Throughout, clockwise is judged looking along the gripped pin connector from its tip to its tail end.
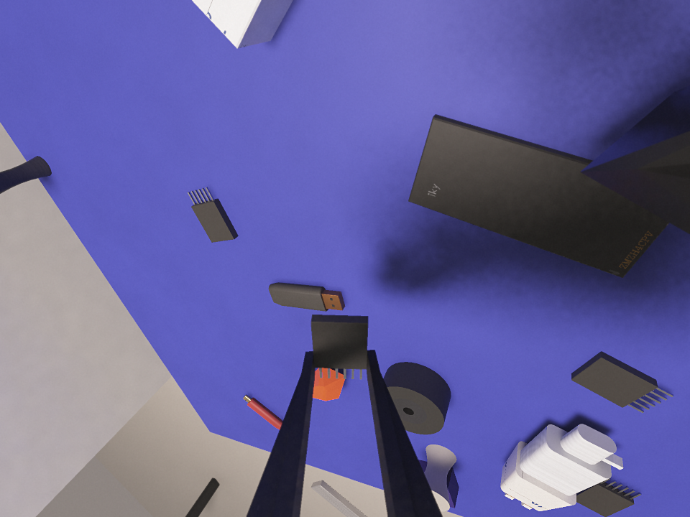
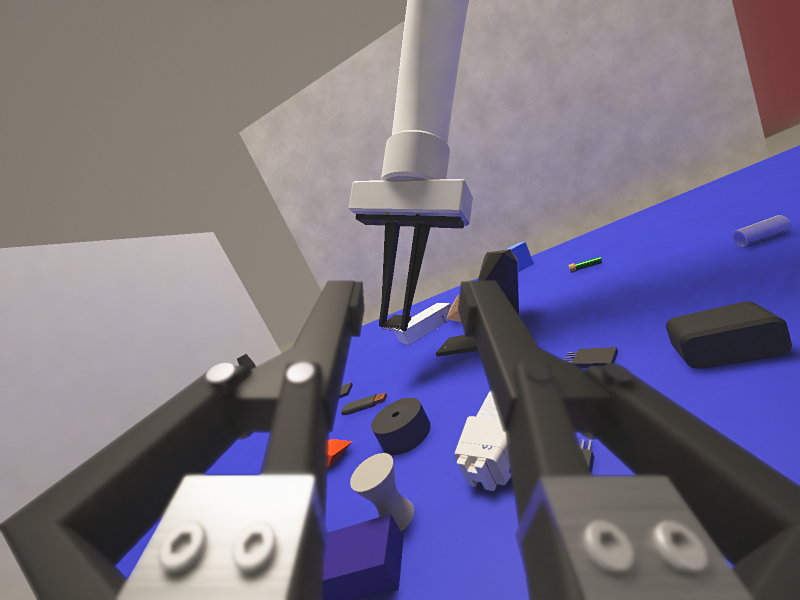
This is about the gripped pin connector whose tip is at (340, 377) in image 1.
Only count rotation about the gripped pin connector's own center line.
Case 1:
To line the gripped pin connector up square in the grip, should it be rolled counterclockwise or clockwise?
Clockwise

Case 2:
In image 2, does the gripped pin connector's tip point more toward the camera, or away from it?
Toward

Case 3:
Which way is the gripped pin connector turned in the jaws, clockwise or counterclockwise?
Counterclockwise
